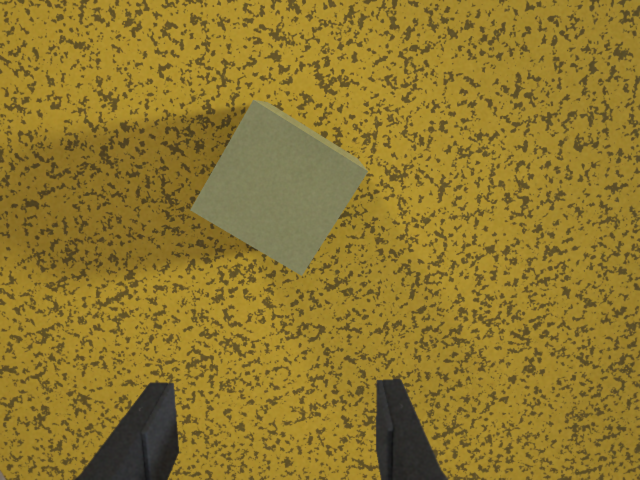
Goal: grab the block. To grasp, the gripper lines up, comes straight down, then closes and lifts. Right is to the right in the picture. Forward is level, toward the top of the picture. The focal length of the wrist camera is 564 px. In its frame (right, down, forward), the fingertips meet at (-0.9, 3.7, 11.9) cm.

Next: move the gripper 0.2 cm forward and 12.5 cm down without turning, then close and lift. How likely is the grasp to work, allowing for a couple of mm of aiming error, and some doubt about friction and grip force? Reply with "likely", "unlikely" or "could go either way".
unlikely
